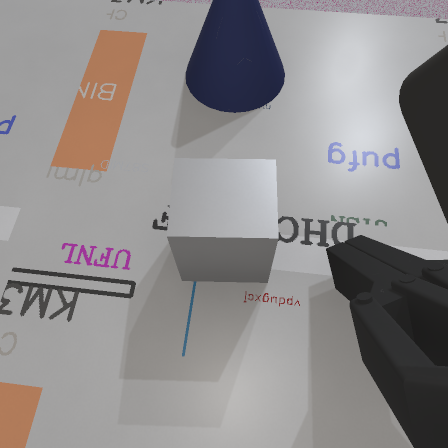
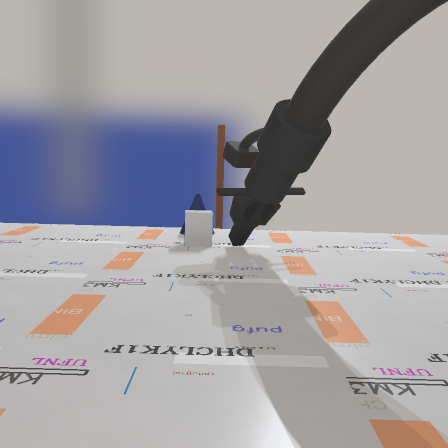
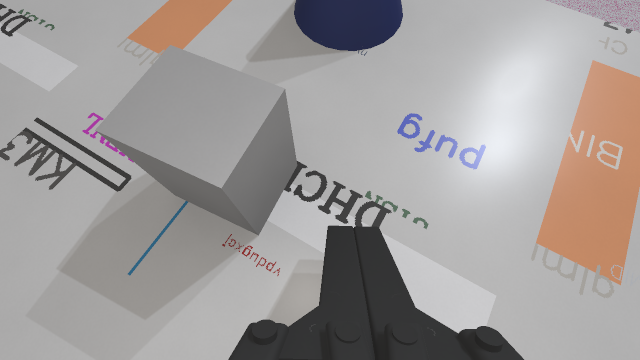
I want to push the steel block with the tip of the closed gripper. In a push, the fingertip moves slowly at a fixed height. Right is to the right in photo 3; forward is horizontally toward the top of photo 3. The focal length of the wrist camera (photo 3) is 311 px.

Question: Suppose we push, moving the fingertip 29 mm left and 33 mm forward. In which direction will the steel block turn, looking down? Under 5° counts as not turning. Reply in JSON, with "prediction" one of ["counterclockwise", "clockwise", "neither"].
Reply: {"prediction": "counterclockwise"}

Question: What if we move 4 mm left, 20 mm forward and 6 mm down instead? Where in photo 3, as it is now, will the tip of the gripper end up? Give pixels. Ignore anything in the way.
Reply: (337, 202)

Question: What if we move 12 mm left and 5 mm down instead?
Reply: (317, 254)
